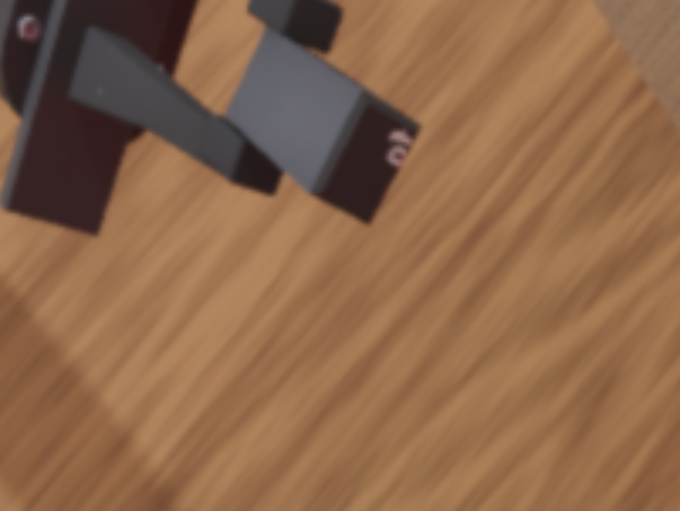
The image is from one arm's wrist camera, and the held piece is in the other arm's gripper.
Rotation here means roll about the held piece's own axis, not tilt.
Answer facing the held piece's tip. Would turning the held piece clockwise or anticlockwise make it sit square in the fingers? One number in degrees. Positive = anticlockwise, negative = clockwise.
7
